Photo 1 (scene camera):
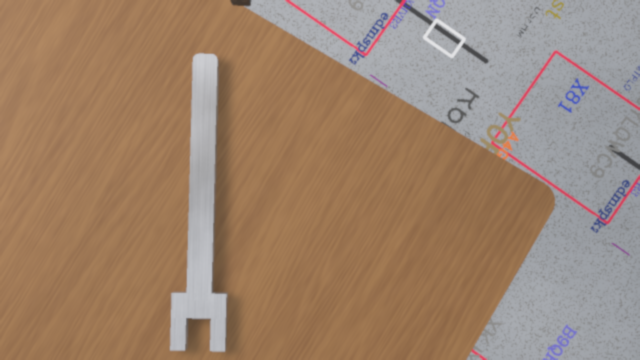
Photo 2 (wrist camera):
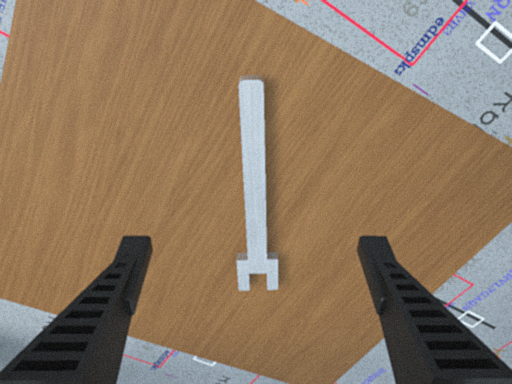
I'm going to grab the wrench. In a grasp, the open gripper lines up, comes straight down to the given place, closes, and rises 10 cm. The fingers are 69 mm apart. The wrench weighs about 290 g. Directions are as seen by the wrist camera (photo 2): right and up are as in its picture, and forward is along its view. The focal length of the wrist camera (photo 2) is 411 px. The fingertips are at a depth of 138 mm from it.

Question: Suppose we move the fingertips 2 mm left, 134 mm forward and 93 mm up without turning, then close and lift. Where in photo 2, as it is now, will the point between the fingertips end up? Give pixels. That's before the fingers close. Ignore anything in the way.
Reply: (252, 76)

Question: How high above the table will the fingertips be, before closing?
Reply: 8 mm

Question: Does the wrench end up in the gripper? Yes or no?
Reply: No

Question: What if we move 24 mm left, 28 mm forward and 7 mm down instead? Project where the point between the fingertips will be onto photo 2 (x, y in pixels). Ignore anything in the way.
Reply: (196, 251)

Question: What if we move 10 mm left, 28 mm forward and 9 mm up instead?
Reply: (230, 211)

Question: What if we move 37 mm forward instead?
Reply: (254, 232)

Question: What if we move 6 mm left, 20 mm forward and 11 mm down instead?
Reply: (238, 265)
